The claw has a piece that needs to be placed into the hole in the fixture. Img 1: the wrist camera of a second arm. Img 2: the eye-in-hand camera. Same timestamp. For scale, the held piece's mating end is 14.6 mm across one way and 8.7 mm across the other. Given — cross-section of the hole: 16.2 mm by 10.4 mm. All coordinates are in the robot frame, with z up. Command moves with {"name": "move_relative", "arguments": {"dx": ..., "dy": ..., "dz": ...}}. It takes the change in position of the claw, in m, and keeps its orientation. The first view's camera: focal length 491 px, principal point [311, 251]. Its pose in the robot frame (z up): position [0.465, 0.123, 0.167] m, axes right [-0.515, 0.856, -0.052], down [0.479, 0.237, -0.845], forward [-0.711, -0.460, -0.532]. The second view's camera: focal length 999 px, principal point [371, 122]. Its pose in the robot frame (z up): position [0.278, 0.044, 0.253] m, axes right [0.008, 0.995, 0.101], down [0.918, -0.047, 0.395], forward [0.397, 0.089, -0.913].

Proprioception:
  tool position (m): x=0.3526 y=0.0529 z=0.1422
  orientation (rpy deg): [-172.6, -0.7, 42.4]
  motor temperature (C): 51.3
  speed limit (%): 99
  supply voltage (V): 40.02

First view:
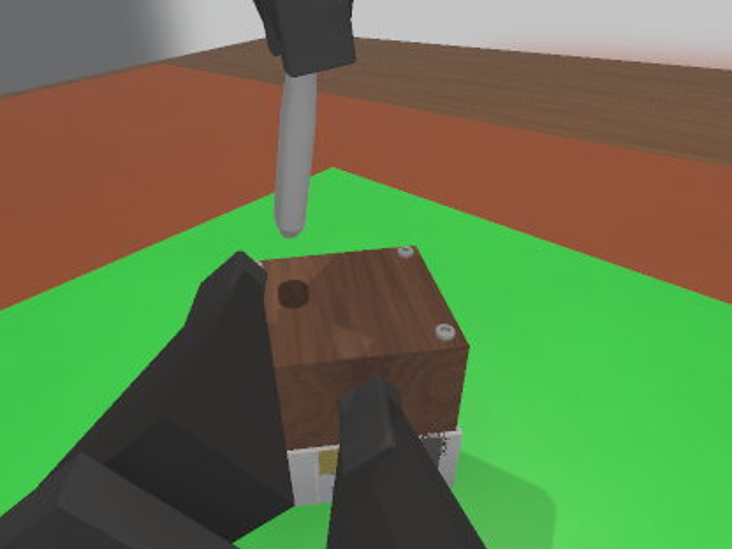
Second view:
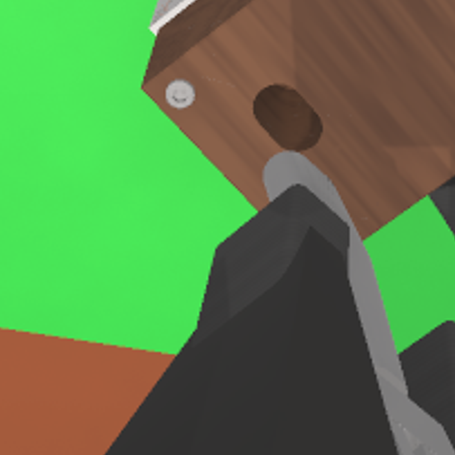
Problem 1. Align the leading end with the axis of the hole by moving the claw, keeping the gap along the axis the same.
{"name": "move_relative", "arguments": {"dx": -0.0010, "dy": -0.0009, "dz": 0.0000}}
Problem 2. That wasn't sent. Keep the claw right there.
{"name": "move_relative", "arguments": {"dx": 0.0000, "dy": 0.0000, "dz": 0.0000}}
